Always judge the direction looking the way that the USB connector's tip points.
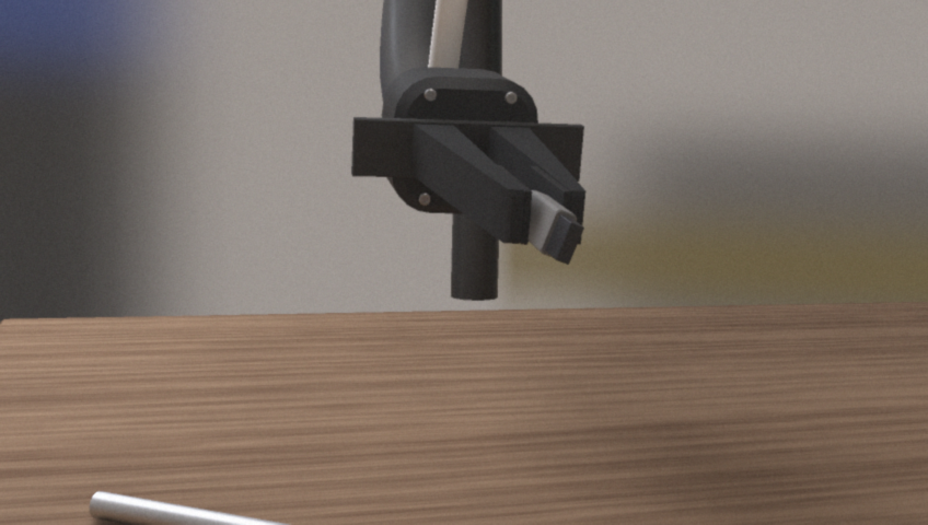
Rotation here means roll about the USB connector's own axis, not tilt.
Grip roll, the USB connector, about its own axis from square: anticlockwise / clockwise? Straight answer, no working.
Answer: Anticlockwise
